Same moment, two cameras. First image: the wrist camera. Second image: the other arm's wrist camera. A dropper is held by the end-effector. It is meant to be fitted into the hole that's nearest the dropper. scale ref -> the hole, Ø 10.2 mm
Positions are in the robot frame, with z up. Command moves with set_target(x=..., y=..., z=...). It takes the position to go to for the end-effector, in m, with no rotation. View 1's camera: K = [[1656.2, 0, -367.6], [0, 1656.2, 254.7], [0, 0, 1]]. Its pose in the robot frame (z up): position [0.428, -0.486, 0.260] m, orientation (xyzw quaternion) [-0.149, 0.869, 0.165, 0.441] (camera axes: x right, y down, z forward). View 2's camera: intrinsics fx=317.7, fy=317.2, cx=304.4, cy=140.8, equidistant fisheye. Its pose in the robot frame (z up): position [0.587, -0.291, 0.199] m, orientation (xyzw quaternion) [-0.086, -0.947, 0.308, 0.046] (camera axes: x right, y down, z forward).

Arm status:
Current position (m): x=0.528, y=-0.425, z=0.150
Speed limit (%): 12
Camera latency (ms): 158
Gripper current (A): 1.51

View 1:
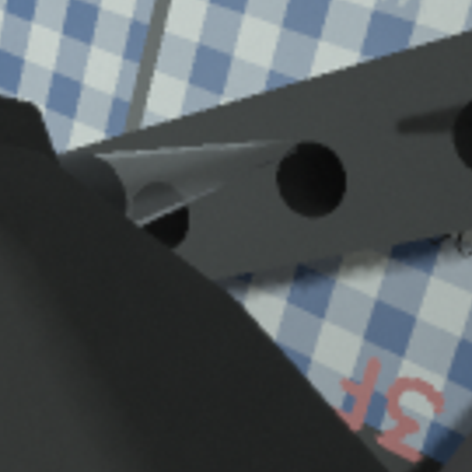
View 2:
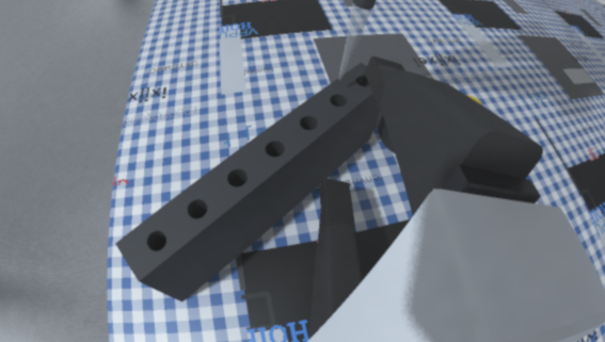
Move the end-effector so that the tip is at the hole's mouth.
set_target(x=0.530, y=-0.418, z=0.139)
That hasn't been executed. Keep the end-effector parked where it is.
set_target(x=0.528, y=-0.425, z=0.150)
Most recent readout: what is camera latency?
158 ms
